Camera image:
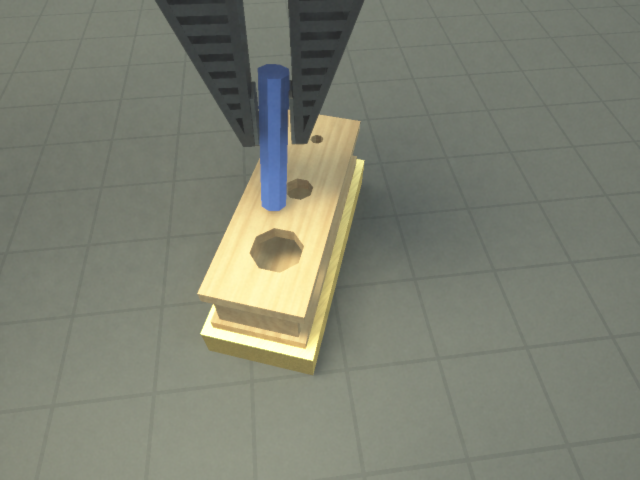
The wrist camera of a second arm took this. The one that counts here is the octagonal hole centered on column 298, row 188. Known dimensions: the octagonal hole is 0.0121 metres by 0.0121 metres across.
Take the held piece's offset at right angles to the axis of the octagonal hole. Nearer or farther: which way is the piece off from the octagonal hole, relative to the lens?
Nearer
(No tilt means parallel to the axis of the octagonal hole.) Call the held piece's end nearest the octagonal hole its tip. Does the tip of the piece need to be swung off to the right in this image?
Yes.
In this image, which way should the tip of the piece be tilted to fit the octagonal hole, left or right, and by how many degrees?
Right, 5 degrees
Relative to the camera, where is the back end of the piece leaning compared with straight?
Away from the camera
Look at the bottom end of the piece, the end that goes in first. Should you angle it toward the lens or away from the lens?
away
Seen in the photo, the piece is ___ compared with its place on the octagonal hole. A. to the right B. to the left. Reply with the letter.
B
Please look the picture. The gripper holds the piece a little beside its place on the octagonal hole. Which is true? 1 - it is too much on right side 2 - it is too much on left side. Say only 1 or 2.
2
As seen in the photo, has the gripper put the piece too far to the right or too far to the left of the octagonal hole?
It has put it too far to the left.
